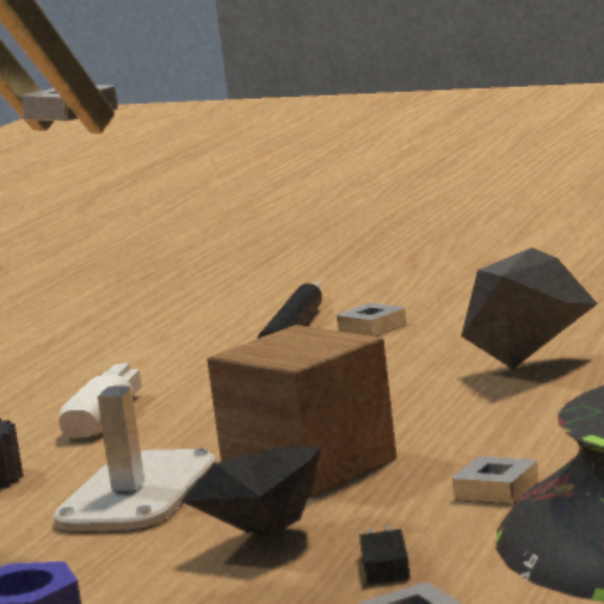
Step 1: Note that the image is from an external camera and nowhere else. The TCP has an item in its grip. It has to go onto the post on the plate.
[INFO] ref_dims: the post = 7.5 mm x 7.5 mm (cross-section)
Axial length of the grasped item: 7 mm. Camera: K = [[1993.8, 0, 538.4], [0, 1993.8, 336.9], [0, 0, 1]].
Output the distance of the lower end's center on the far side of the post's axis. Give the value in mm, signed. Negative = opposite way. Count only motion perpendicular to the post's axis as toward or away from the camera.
0.2
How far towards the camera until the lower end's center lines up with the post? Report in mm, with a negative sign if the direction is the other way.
0.2
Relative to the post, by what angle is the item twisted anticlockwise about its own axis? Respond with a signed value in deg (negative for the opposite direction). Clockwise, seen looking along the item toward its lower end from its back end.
-26.3
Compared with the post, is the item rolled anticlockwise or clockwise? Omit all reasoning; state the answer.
clockwise
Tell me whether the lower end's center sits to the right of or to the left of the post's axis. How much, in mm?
left, 0.2 mm
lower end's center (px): [71, 114]
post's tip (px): [113, 388]
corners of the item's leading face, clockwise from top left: [23, 119], [75, 107], [120, 109], [68, 121]
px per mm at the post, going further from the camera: 1.0
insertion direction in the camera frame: [0.09, 0.96, 0.27]
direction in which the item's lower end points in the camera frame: [0.09, 0.96, 0.27]
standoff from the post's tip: 79.1 mm
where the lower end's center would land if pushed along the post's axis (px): [112, 388]
